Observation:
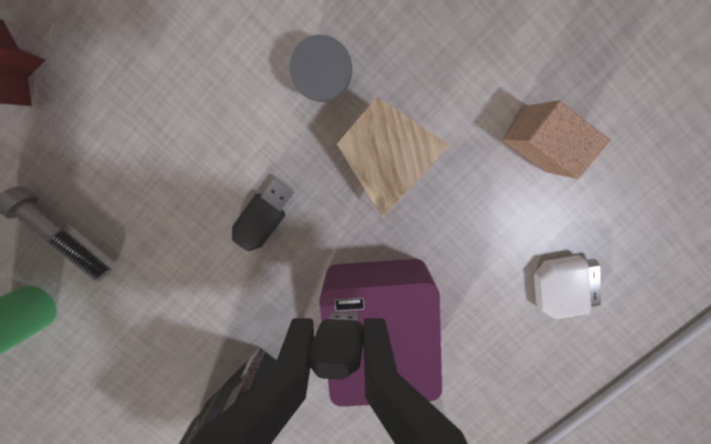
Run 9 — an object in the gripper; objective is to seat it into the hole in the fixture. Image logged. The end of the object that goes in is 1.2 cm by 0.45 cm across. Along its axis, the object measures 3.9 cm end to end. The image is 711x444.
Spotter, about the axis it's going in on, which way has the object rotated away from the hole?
Clockwise
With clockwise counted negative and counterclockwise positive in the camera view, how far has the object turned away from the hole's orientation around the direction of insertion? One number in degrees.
-5°
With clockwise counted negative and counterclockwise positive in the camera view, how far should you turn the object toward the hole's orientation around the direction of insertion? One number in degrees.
+5°
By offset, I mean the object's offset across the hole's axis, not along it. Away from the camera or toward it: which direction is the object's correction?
Toward the camera.
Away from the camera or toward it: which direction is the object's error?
Away from the camera.
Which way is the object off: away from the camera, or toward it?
away
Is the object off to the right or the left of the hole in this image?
The left
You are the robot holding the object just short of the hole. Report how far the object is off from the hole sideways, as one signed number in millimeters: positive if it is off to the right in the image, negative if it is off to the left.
-1.5 mm
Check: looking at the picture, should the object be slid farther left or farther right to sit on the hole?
Farther right
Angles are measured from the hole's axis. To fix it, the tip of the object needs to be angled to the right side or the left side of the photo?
It needs to be angled to the left side.
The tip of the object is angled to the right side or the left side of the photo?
It is angled to the right side.
